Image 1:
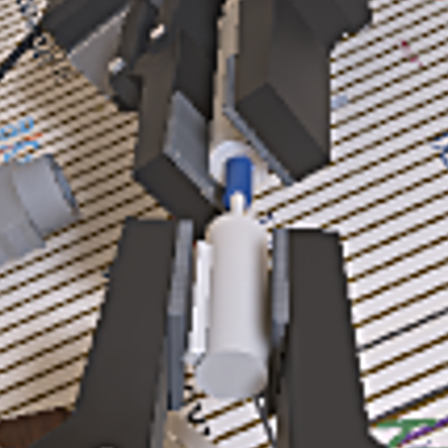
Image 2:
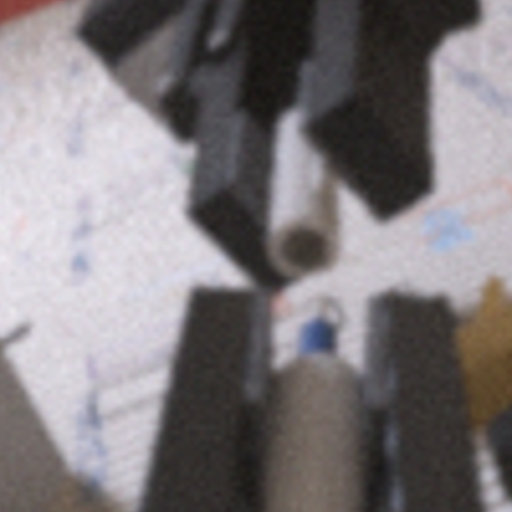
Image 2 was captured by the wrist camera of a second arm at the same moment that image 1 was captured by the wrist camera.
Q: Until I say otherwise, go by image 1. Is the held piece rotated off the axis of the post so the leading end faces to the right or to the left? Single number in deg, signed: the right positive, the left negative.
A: 0
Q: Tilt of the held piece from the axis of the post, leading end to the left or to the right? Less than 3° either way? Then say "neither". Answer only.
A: neither
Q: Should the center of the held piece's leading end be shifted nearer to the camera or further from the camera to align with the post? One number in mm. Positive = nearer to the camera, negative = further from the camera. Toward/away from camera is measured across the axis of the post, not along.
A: -4.1
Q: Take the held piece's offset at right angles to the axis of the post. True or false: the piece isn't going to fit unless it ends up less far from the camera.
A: False
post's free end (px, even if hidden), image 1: (236, 223)
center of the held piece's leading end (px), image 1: (236, 237)
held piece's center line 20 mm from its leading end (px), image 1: (234, 304)
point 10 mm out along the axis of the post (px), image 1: (235, 253)
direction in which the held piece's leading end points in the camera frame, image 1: [-0.01, -0.70, 0.71]
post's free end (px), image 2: (319, 301)
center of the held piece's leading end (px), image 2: (305, 249)
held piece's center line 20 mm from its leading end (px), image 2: (307, 186)
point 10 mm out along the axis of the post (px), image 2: (321, 265)
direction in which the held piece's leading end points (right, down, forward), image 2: [0.01, 0.70, -0.71]
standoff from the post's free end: 10.1 mm
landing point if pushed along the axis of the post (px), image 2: (303, 285)
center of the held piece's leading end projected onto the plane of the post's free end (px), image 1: (238, 206)
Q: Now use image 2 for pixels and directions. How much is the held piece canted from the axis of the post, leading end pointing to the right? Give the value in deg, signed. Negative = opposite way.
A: 0
